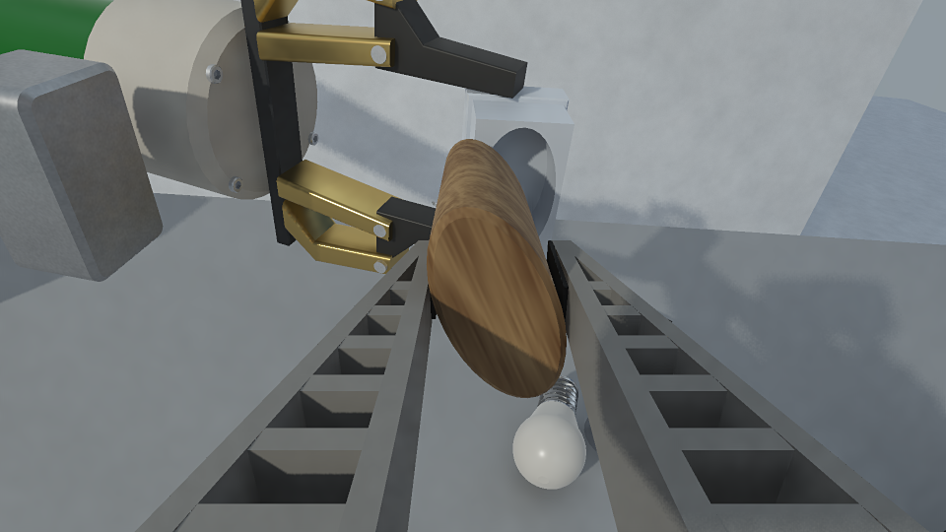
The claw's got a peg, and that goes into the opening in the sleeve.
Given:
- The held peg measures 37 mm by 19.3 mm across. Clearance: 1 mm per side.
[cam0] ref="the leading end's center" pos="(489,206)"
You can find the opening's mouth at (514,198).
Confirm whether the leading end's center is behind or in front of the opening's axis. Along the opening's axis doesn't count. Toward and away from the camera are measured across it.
In front
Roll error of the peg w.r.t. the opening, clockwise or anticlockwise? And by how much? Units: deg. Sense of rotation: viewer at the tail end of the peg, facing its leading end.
27° anticlockwise
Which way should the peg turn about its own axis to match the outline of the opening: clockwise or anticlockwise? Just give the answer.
Clockwise
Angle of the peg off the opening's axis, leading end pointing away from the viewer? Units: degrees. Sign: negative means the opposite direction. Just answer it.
+12
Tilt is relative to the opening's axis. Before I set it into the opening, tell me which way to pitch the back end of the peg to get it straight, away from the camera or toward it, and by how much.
Away from the camera by 12°
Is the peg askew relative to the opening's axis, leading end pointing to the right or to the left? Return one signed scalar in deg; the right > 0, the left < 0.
+1
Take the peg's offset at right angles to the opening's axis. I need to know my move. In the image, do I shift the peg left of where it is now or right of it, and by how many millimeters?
Right of it, 7.1 mm
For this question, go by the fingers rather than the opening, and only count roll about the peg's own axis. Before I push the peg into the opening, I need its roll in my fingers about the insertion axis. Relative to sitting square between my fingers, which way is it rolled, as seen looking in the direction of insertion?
Counterclockwise
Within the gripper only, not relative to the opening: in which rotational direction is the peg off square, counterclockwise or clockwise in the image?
Counterclockwise
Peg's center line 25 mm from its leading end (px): (492,243)
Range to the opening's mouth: 13.7 cm
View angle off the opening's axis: 30°
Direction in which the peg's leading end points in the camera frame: [0.00, -0.42, 0.91]
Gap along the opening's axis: 5.4 mm
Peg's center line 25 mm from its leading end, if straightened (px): (498,263)
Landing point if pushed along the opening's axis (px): (487,196)
